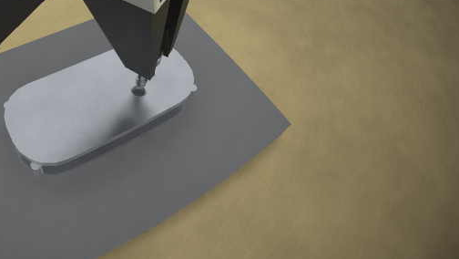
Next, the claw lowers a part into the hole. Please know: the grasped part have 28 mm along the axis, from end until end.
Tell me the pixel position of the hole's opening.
(139, 89)
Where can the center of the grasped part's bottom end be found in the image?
(140, 83)
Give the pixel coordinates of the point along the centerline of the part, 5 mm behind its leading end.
(142, 78)
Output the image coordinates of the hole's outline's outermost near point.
(137, 95)
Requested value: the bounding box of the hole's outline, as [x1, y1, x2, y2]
[132, 84, 145, 95]
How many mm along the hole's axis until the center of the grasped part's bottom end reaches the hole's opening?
5.7 mm
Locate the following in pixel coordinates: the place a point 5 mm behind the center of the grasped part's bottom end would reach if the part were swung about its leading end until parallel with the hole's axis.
(141, 77)
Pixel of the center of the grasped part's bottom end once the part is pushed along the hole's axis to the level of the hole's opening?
(139, 89)
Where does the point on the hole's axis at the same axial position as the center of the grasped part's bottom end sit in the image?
(140, 83)
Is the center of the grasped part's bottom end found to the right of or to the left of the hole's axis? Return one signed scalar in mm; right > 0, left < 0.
-0.1
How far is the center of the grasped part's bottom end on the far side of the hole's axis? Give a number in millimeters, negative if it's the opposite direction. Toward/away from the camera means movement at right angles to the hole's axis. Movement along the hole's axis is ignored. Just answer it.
0.3
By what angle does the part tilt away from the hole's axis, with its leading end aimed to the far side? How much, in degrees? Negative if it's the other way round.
2.9
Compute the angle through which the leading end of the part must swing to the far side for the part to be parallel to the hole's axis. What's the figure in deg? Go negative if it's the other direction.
-2.9
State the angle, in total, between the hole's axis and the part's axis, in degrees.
4.2 degrees
